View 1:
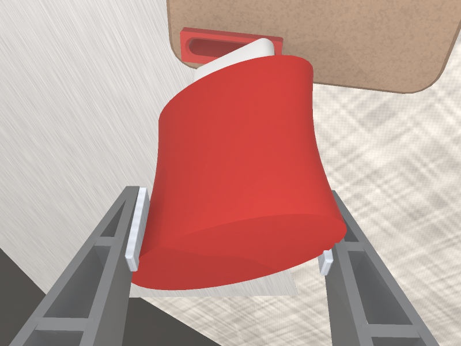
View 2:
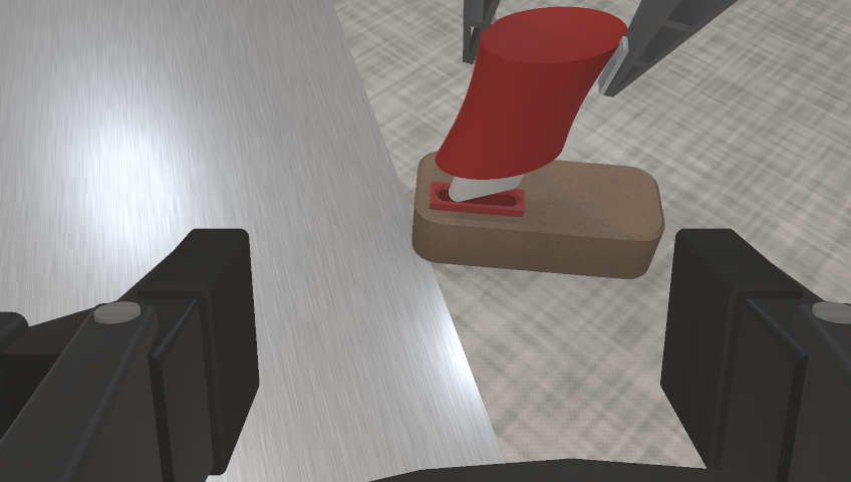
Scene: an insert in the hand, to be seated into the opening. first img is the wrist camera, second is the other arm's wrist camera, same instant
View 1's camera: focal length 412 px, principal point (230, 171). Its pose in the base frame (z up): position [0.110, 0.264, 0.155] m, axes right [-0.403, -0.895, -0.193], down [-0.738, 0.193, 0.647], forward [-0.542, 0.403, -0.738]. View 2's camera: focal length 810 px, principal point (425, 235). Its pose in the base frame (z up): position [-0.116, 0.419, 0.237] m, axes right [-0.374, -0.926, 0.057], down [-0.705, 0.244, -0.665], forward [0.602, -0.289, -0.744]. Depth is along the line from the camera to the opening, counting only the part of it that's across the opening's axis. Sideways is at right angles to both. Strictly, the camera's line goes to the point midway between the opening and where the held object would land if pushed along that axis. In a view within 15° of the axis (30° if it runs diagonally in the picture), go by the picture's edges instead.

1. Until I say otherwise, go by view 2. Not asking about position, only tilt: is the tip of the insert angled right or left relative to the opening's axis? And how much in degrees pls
Left, 10.9 degrees
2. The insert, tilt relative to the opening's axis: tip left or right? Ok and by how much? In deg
Left, 10.9 degrees
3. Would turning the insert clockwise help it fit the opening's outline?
Yes.
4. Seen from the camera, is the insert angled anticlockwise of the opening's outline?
Yes
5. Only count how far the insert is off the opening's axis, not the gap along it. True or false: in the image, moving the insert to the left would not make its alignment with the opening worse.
True
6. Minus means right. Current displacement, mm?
-1.7 mm
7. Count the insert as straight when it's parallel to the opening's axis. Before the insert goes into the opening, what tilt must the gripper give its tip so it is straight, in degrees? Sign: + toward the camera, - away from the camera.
+5.1°
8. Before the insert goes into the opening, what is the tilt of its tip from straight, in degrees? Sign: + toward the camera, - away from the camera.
-5.1°
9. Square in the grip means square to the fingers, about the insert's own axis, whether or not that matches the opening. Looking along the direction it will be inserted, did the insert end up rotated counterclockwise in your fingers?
Yes
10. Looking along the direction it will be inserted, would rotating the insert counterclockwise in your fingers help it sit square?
No
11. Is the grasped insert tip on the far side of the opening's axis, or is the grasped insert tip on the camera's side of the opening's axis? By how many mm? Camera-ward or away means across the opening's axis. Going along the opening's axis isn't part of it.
Camera's side, 0.5 mm
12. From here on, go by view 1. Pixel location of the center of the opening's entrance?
(229, 52)
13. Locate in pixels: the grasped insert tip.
(232, 59)
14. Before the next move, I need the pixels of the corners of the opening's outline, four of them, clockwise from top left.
(188, 39), (273, 48), (271, 64), (189, 55)
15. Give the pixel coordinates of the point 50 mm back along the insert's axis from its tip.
(229, 171)
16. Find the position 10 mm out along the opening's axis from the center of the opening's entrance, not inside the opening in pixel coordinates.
(223, 65)
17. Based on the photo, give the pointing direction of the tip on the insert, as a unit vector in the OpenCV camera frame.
[0.01, -0.74, 0.68]
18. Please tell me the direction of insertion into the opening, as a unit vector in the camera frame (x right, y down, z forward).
[0.19, -0.65, 0.74]
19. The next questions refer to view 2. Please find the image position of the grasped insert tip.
(483, 189)
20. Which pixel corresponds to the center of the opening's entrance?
(477, 196)
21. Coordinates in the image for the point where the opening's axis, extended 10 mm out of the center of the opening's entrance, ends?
(480, 176)
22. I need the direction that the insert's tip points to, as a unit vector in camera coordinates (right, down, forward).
[-0.23, 0.56, 0.80]
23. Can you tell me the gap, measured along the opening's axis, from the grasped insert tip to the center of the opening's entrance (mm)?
4.2 mm
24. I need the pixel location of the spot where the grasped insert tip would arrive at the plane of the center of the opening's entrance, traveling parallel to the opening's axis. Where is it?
(482, 197)
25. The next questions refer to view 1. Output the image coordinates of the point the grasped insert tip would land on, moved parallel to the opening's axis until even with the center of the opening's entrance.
(234, 54)
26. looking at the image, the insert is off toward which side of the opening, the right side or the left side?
the right side
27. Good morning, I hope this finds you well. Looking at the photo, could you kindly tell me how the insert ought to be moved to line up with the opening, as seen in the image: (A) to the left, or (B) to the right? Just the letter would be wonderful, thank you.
A
